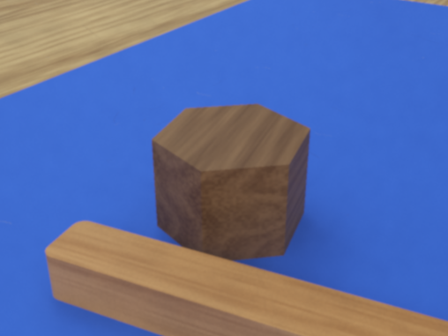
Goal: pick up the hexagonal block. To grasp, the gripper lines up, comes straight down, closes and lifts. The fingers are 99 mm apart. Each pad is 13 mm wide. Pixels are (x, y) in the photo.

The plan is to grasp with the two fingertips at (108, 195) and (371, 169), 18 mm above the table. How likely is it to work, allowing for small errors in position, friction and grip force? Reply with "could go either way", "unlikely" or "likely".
likely
